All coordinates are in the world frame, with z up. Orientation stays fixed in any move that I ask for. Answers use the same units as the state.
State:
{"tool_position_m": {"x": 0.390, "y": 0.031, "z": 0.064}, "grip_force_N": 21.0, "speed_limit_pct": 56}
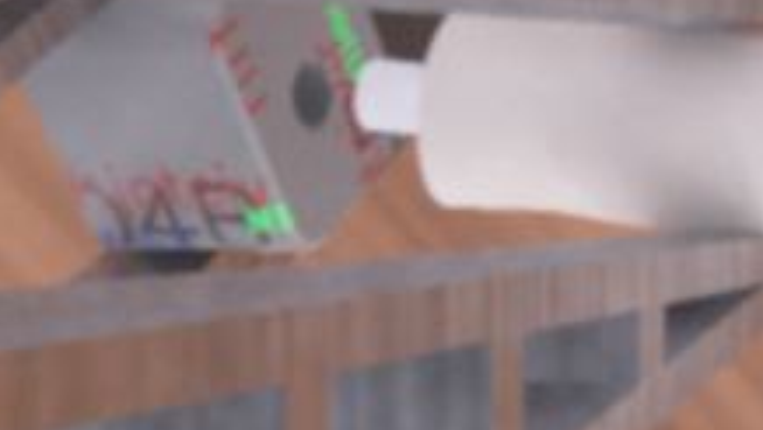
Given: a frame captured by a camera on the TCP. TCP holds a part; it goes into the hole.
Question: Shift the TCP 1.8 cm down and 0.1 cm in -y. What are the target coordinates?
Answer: {"x": 0.390, "y": 0.030, "z": 0.046}
